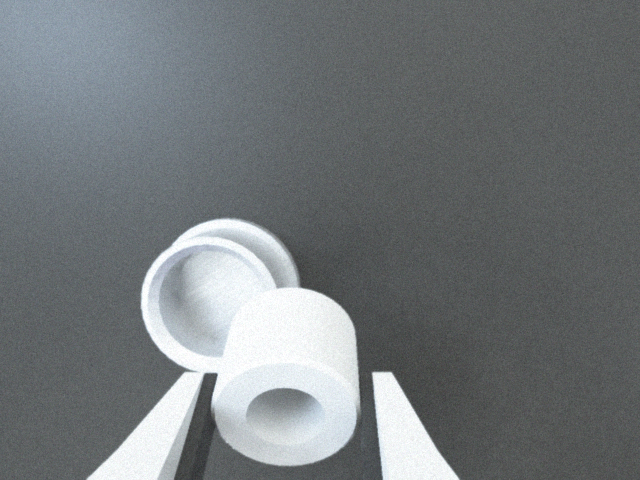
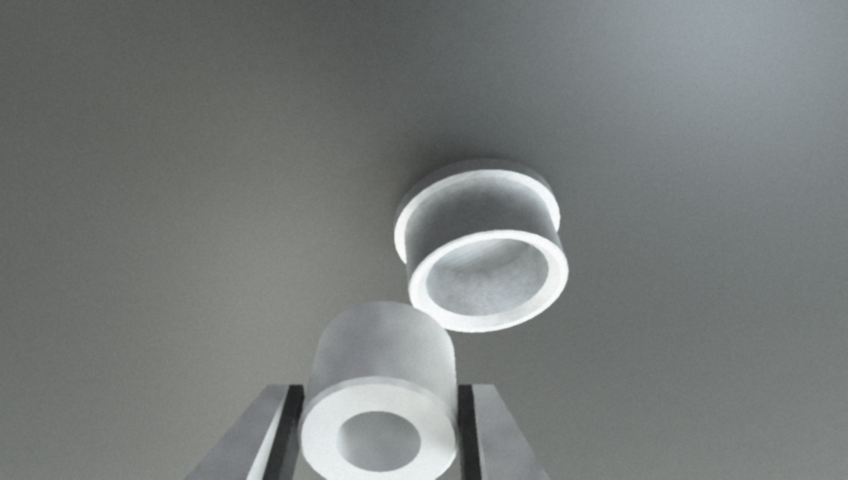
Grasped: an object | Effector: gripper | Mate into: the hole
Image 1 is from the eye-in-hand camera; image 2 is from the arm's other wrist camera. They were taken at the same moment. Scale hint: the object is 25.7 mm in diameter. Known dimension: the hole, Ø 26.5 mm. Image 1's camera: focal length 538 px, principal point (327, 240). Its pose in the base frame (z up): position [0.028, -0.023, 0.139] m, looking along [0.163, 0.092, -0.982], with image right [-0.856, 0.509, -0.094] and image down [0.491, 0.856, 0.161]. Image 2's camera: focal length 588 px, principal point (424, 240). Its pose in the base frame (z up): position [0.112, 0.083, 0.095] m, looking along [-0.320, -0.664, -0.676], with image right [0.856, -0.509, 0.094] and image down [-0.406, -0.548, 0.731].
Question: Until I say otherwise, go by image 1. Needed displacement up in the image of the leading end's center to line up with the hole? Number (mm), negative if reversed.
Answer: +1.6
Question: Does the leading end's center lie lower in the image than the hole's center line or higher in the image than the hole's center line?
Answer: Lower
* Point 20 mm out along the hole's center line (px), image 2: (506, 370)
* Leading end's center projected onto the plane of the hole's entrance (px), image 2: (381, 290)
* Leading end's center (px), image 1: (292, 340)
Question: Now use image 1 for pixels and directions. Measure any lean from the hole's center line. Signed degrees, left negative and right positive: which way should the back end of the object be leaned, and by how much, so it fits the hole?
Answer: -5°
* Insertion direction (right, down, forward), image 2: [-0.09, -0.73, 0.68]
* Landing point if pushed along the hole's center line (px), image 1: (303, 316)
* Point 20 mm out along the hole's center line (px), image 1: (178, 335)
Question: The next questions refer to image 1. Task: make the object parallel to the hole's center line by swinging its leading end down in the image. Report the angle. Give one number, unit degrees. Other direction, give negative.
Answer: +19
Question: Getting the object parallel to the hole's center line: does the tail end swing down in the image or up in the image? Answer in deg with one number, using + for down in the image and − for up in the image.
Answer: -19
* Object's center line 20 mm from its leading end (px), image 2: (378, 440)
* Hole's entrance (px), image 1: (209, 307)
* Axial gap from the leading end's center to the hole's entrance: 16.1 mm
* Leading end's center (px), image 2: (385, 357)
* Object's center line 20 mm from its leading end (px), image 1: (285, 415)
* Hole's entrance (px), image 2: (488, 287)
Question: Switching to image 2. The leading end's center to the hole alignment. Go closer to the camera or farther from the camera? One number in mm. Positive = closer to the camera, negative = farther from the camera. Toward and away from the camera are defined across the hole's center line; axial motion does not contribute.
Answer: -3.8
